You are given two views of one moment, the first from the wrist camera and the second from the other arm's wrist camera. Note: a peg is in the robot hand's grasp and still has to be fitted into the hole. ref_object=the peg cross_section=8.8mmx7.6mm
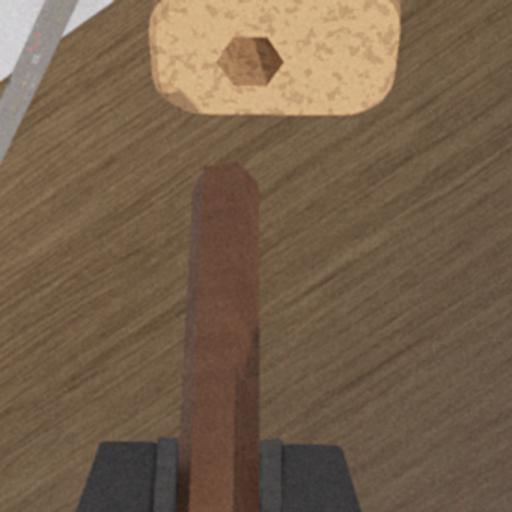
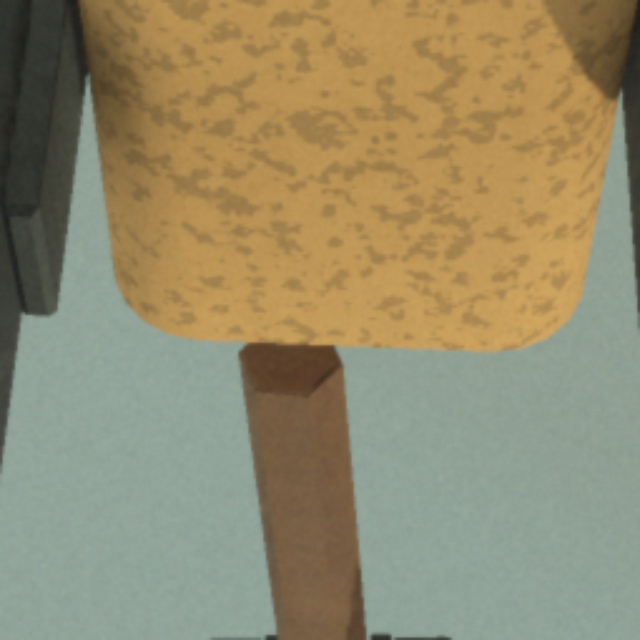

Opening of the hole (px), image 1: (250, 62)
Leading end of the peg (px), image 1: (225, 187)
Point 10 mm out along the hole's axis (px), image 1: (244, 111)
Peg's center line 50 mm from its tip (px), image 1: (218, 469)
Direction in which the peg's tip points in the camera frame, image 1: [0.08, -0.77, 0.63]
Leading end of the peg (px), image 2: (289, 355)
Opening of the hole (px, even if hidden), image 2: (307, 223)
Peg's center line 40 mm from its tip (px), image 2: (320, 627)
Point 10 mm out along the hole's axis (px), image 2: (307, 297)
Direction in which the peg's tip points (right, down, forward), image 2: [-0.11, -0.74, -0.67]
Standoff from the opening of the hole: 22.1 mm
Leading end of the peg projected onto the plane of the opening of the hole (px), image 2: (288, 200)
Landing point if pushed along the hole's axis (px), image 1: (239, 73)

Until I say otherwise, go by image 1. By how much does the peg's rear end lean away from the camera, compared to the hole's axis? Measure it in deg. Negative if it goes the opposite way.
-9

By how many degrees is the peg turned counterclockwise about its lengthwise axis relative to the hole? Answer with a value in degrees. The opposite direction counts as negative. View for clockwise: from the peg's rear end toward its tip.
8

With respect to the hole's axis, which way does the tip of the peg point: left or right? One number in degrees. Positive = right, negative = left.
-3

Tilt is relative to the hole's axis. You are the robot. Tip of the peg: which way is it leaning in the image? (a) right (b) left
b

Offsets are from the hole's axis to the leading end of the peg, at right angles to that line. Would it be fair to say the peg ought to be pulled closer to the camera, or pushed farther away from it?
pulled

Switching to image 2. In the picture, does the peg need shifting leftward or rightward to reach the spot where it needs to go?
It needs shifting rightward.

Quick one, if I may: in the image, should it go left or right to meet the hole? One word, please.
right
